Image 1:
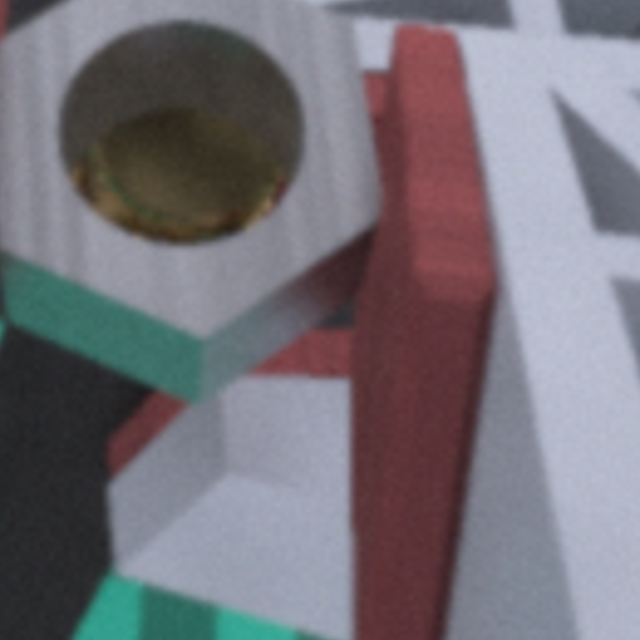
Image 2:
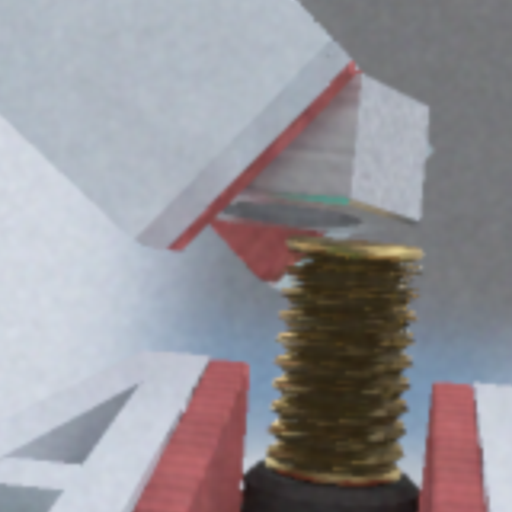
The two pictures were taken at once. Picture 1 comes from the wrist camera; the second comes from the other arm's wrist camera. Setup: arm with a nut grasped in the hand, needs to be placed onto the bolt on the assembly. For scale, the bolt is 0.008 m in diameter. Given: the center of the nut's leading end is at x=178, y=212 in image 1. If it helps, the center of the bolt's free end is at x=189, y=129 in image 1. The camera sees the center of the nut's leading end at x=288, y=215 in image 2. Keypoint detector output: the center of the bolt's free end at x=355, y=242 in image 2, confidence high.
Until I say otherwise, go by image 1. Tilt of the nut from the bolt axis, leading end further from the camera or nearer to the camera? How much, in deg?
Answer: further, 4°
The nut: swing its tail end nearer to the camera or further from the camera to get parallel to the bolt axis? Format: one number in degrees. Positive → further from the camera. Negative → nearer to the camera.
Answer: 4
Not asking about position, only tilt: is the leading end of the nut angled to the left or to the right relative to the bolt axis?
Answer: right
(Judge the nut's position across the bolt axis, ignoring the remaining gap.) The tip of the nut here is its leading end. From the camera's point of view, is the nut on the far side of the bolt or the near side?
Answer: The near side
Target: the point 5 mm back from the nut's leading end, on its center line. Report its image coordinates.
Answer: x=181, y=152
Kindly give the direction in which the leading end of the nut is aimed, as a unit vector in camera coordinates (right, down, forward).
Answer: [-0.02, 0.56, 0.83]
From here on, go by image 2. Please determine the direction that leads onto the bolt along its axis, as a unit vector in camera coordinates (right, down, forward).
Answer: [-0.09, 0.99, 0.08]
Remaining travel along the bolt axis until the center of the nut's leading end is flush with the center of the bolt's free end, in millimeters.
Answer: 1.1 mm
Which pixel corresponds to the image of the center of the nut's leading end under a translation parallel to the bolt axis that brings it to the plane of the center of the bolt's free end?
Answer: x=286, y=234
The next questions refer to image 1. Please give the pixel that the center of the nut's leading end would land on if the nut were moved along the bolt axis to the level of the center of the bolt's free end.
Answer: x=173, y=224
